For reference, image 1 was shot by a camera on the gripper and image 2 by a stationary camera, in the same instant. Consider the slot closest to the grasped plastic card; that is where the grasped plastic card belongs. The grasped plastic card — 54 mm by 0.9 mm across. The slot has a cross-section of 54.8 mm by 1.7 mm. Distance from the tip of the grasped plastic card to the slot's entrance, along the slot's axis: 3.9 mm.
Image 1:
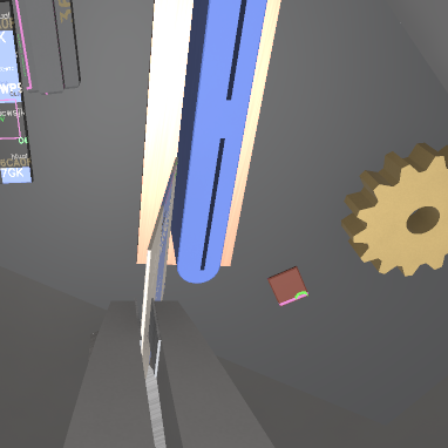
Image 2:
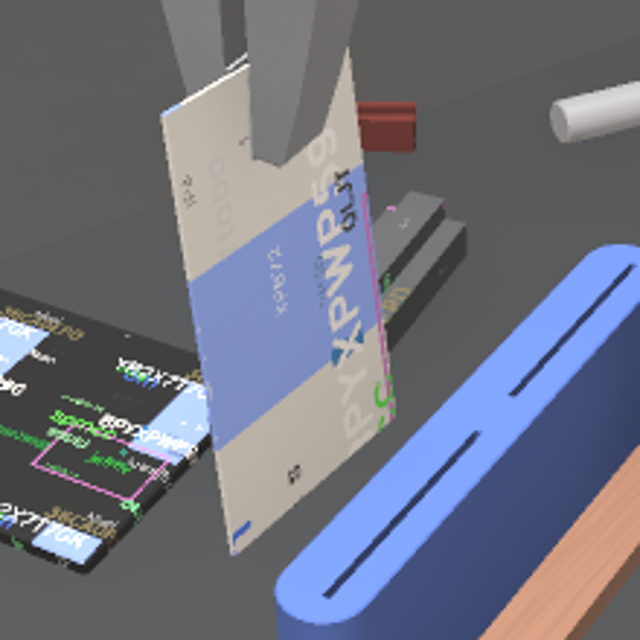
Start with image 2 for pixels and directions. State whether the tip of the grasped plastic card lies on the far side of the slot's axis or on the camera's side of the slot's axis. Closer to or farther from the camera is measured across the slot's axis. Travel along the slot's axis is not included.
Far side

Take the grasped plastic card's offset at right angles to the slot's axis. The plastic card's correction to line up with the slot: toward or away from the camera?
Toward

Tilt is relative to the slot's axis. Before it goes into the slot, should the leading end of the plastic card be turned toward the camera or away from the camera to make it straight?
away
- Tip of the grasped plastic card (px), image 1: (169, 227)
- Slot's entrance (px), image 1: (211, 209)
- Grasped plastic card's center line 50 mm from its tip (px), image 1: (156, 284)
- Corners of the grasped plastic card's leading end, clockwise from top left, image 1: (175, 160), (177, 160), (164, 285), (162, 285)
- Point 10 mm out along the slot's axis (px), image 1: (215, 221)
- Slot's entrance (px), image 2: (406, 510)
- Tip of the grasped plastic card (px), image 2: (317, 483)
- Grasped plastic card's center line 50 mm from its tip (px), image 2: (283, 243)
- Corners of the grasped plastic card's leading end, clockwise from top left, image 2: (235, 552), (388, 419), (392, 420), (239, 553)
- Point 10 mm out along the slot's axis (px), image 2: (404, 468)
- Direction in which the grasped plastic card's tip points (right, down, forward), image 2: [0.12, 0.94, 0.32]
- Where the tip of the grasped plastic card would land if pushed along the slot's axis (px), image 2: (318, 499)
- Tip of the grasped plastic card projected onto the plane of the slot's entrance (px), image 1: (168, 222)

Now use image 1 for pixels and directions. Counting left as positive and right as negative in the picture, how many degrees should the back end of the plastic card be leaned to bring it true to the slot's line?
-7°

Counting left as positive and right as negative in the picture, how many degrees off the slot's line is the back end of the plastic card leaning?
7°
